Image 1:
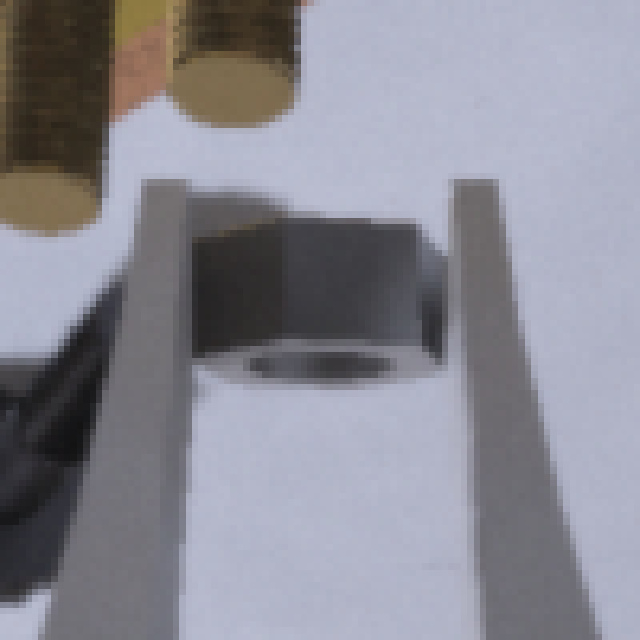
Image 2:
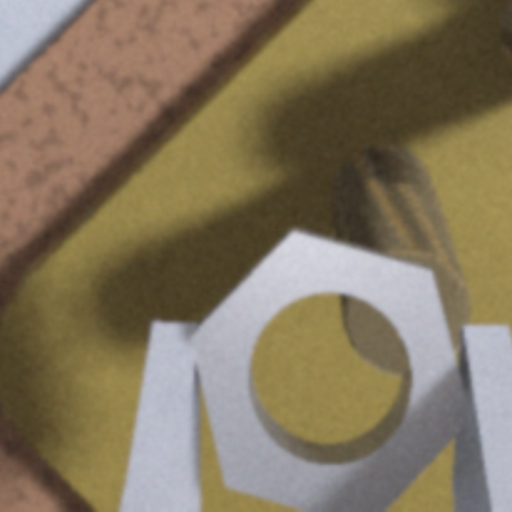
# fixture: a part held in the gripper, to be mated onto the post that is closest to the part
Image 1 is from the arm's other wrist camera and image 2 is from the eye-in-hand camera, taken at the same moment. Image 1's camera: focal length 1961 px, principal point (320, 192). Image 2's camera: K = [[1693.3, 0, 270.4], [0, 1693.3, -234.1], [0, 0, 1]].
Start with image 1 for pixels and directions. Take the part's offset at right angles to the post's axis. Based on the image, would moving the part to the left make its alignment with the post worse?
No
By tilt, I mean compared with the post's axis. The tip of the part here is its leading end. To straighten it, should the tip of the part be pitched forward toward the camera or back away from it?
The tip should be pitched back away from the camera.
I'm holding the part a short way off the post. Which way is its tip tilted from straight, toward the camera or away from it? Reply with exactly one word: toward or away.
toward
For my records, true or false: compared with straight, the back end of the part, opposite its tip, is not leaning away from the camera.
False
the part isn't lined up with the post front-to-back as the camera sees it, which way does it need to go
forward, toward the camera
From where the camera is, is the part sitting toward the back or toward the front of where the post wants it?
back
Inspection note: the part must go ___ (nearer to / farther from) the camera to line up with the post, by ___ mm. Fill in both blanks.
Nearer to, 0.9 mm
